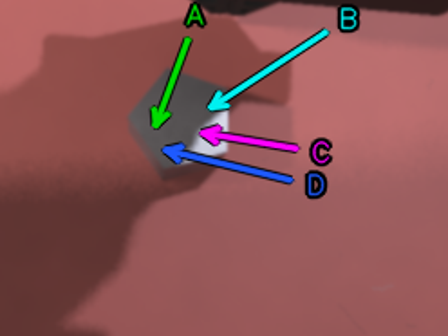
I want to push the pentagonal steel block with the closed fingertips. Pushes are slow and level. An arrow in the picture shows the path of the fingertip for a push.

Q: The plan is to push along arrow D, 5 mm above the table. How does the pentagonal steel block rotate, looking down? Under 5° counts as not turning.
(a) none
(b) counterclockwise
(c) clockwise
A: c
